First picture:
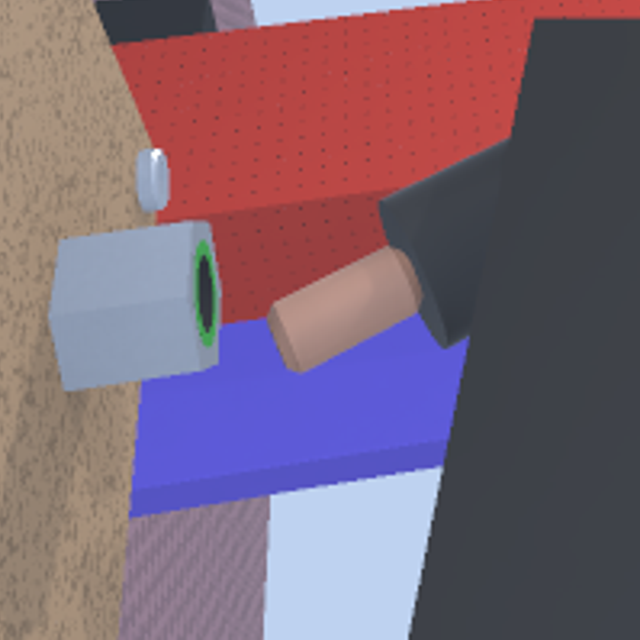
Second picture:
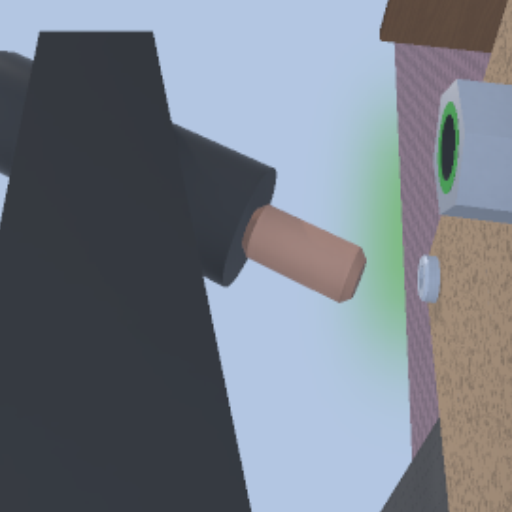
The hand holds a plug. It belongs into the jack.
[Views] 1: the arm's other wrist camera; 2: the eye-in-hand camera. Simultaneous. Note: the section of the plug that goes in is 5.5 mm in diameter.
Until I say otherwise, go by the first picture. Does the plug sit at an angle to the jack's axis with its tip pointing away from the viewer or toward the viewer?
toward

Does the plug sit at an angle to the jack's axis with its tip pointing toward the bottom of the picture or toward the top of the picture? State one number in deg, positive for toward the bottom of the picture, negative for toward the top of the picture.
19

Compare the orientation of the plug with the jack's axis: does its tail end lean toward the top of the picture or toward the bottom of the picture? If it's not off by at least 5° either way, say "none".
up

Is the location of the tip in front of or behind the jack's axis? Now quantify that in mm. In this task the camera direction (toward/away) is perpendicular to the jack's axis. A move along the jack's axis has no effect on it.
in front, 12.2 mm

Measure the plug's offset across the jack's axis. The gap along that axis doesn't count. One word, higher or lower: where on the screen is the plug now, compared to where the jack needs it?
lower

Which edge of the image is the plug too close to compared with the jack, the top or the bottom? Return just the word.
bottom
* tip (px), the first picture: (276, 344)
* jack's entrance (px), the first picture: (205, 293)
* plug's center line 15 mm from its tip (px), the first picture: (458, 250)
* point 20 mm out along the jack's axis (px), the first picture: (446, 258)
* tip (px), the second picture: (359, 279)
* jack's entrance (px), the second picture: (448, 147)
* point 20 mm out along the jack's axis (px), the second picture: (235, 121)
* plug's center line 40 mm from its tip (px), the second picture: (5, 110)
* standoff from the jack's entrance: 7.4 mm
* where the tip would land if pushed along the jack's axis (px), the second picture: (441, 290)
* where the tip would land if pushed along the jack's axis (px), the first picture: (174, 359)
